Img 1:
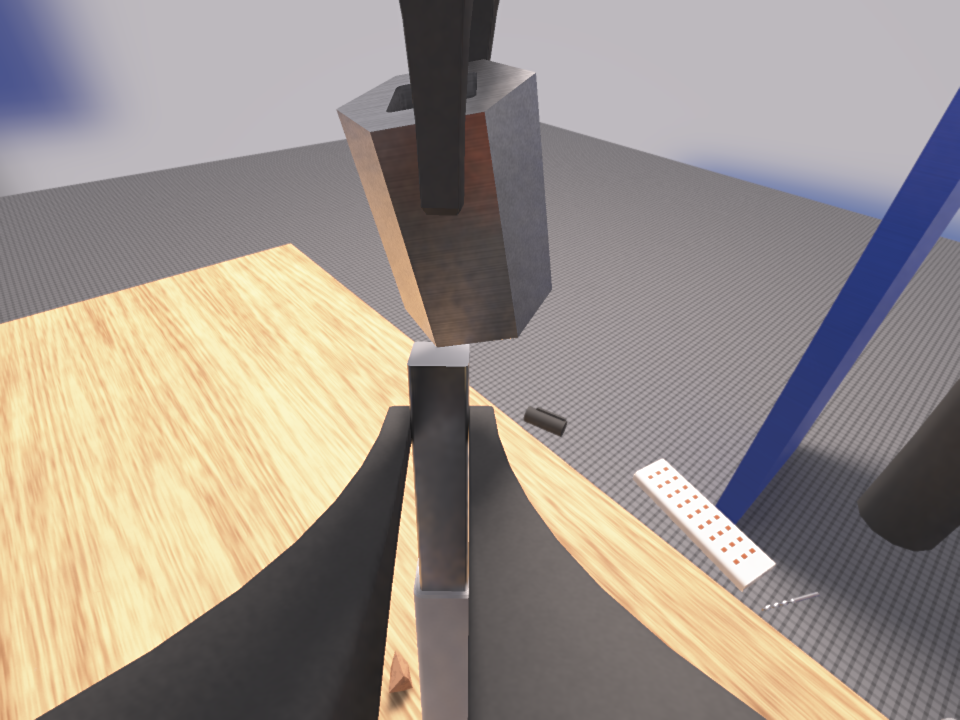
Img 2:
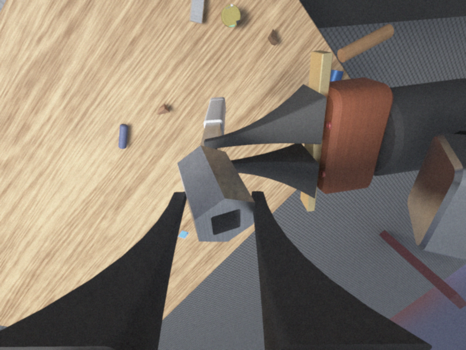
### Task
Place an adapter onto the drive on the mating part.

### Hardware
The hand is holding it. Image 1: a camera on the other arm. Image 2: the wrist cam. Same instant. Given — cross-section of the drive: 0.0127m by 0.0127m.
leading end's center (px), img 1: [477, 300]
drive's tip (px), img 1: [439, 353]
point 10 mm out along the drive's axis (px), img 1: [438, 309]
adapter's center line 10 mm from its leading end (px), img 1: [468, 259]
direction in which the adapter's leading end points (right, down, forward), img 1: [0.16, 0.71, 0.69]
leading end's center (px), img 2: [203, 167]
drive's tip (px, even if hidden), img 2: [207, 169]
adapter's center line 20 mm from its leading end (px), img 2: [213, 192]
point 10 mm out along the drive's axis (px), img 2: [205, 178]
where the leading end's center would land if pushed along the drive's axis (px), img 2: [205, 157]
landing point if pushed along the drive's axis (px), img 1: [477, 353]
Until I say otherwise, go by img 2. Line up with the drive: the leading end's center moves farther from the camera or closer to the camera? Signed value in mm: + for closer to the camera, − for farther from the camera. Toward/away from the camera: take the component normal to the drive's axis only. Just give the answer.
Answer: -7.7
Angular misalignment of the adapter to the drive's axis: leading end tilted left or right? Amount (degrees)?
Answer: 21° left
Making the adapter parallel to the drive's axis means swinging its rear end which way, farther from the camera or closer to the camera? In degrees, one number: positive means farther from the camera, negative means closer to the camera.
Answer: -4
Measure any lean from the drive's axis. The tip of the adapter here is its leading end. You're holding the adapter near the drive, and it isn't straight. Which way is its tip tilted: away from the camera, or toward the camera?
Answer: toward
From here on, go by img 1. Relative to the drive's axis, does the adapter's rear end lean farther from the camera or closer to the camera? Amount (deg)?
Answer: 19° closer
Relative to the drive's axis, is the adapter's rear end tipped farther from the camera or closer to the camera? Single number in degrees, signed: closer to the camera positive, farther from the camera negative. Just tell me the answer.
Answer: 19
